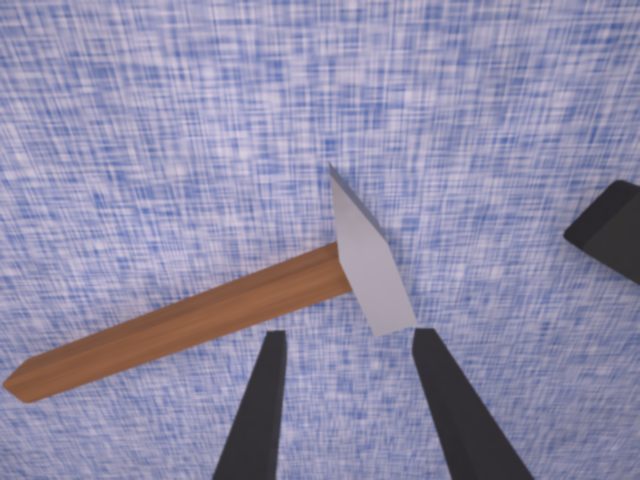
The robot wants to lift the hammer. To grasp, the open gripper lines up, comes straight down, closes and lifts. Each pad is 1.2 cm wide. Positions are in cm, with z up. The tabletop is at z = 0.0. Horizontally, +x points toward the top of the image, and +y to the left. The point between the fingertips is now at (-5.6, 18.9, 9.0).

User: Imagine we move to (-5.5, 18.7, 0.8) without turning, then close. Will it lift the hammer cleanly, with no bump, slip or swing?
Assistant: No.

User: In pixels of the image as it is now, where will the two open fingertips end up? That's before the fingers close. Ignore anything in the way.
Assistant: (302, 232) and (378, 231)

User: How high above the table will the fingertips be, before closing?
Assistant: 0.8 cm
